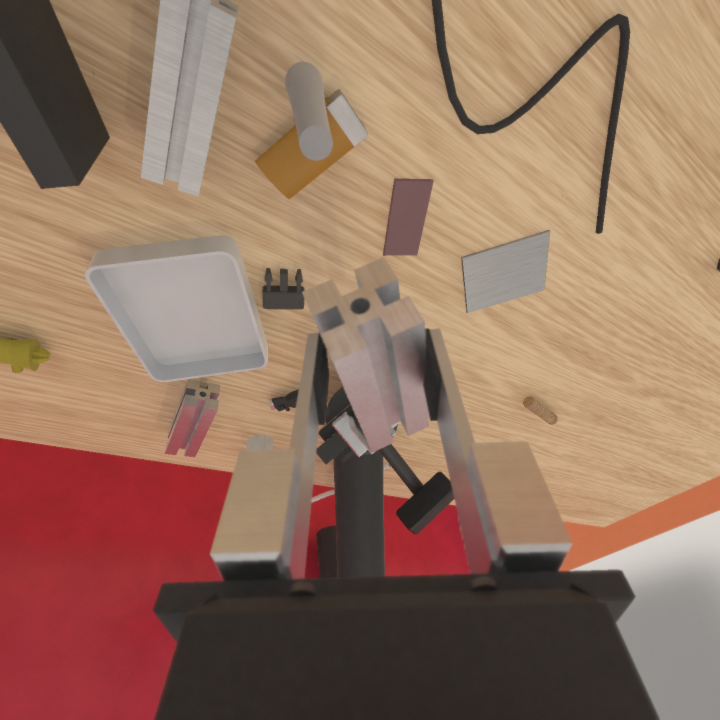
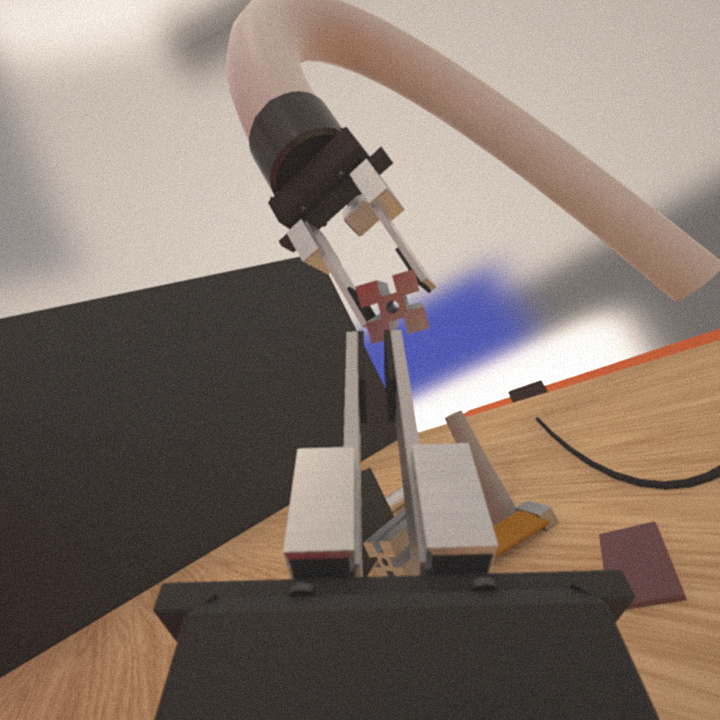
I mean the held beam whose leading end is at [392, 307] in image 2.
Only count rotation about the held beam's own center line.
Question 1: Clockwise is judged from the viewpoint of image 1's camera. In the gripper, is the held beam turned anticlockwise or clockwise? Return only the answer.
Anticlockwise
